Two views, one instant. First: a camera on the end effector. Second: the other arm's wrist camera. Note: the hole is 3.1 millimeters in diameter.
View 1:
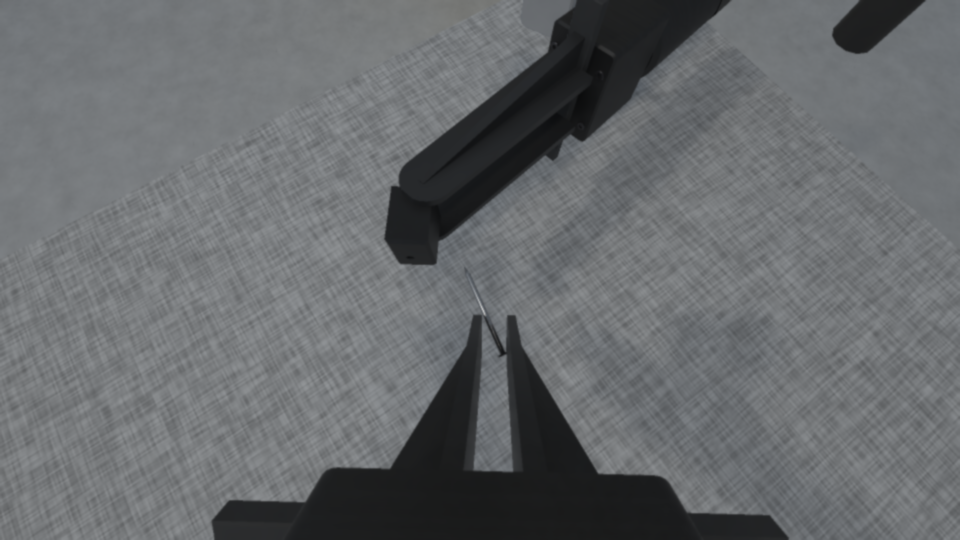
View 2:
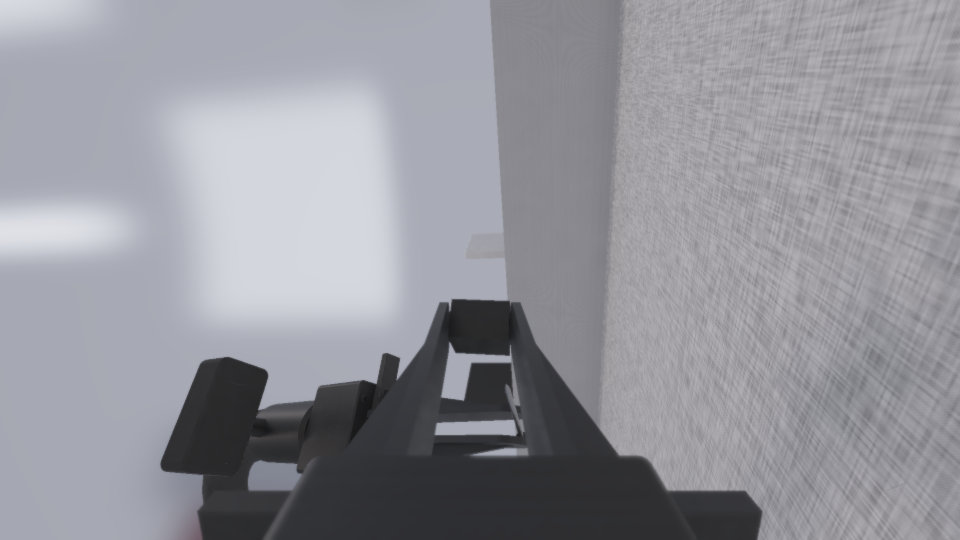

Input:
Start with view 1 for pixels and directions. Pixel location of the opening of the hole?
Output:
[410, 257]

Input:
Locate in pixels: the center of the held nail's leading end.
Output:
[464, 266]

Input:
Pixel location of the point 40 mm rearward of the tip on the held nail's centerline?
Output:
[500, 347]

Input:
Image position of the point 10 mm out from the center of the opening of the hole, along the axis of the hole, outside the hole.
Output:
[407, 279]

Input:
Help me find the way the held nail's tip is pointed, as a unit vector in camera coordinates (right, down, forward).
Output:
[-0.41, -0.90, 0.15]

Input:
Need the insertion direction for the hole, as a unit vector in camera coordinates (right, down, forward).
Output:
[0.04, -0.94, 0.34]

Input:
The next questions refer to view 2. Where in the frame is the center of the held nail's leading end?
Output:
[506, 384]

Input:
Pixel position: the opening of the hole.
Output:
[490, 335]

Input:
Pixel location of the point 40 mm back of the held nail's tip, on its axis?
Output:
[520, 433]

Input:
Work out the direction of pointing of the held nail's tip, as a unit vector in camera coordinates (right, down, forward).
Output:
[-0.22, -0.80, -0.55]

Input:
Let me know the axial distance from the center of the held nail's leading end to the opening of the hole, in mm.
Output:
0.2 mm

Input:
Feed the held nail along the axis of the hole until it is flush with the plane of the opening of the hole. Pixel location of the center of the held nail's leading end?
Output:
[506, 384]

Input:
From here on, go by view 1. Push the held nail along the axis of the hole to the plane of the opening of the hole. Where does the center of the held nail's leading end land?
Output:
[464, 266]

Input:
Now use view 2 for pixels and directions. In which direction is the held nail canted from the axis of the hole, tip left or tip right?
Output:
left

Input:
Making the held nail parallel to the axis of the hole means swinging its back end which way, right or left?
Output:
left

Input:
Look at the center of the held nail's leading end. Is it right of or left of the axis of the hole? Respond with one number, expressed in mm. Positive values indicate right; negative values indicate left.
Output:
3.2

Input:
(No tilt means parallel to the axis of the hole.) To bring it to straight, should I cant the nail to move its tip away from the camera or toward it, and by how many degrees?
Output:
Tip toward the camera, 28°

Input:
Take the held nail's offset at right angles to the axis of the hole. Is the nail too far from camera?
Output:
No

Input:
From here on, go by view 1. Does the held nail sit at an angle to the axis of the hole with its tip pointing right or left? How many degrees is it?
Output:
left, 27°

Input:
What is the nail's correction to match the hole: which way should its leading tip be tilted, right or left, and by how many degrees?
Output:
Right, 27 degrees
